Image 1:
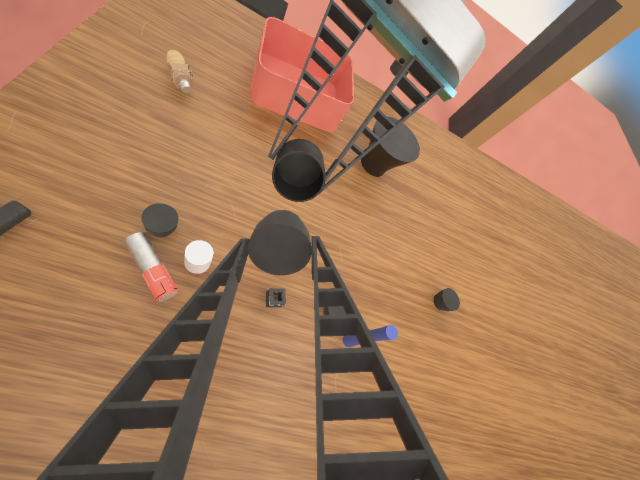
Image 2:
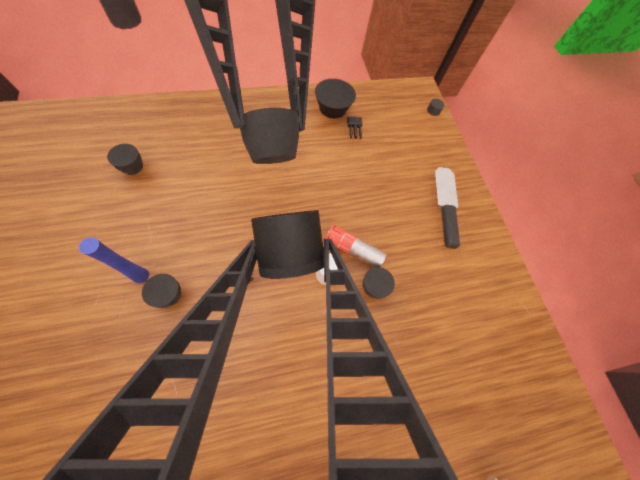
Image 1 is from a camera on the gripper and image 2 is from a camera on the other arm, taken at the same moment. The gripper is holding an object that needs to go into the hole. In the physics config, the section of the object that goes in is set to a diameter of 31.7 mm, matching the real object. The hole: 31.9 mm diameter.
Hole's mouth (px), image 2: (285, 214)
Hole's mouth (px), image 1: (298, 178)

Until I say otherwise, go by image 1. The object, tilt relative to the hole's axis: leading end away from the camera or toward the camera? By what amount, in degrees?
0°
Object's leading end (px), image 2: (274, 160)
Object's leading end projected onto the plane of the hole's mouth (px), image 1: (286, 204)
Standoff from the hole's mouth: 30.6 mm

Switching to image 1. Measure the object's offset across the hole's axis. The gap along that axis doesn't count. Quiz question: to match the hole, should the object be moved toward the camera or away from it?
Toward it

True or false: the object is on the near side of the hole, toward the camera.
False
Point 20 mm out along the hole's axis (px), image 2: (279, 174)

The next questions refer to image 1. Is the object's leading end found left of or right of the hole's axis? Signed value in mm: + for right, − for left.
-5.9
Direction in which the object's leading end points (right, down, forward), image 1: [-0.03, -0.56, 0.83]
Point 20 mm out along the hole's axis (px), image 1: (297, 190)
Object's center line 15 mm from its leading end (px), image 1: (281, 242)
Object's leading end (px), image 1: (283, 228)
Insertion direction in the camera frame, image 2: [0.12, 0.98, 0.13]
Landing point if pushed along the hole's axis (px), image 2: (281, 213)
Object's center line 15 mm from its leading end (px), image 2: (270, 133)

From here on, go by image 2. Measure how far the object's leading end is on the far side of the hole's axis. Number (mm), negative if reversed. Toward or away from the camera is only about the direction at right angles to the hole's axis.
21.0
